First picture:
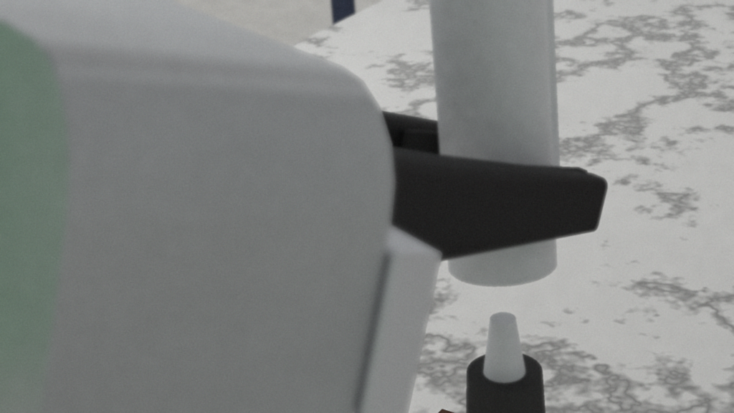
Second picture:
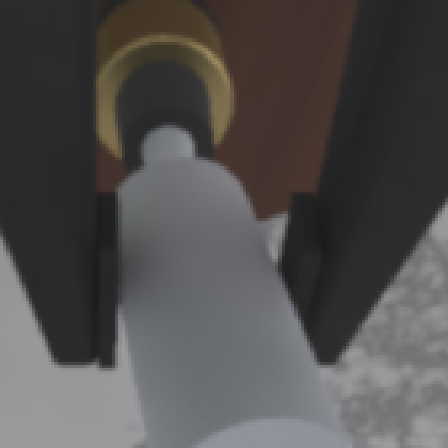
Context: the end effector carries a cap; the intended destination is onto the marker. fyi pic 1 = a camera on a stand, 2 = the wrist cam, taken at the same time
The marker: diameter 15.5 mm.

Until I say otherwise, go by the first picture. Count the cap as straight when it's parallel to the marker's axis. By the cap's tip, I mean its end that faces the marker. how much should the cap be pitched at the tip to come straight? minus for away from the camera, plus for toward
-6°
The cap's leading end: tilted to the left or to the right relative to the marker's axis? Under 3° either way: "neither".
neither
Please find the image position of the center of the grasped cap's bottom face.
(502, 266)
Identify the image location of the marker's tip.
(502, 318)
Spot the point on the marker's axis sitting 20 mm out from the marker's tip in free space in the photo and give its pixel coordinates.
(499, 218)
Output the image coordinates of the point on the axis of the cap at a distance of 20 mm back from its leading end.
(496, 158)
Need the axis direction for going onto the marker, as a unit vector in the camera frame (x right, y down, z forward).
[0.07, 0.91, 0.41]
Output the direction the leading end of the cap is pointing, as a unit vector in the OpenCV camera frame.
[0.09, 0.95, 0.30]
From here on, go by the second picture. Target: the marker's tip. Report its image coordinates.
(172, 185)
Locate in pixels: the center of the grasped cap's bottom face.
(176, 221)
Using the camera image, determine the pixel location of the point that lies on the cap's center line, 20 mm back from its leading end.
(203, 309)
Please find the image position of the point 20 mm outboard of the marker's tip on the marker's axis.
(181, 256)
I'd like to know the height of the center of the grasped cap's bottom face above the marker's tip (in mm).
10
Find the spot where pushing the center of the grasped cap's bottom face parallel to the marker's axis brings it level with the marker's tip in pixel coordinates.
(172, 186)
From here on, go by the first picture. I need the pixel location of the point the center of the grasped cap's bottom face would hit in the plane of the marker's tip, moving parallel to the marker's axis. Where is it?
(504, 318)
